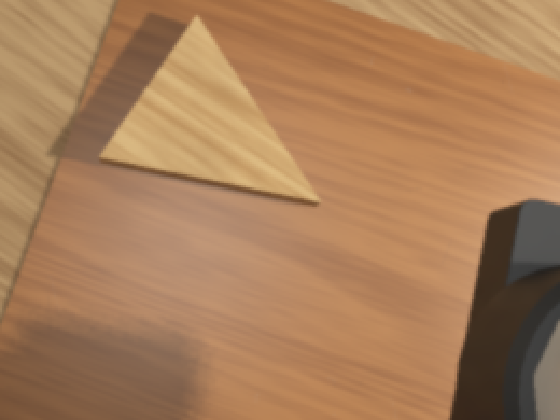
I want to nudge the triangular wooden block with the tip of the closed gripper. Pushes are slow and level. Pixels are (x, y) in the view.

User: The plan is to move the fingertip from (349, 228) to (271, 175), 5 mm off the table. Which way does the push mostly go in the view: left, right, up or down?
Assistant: left

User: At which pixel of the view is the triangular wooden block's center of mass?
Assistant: (204, 127)

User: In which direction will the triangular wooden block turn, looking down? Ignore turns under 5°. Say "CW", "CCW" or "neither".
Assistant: neither
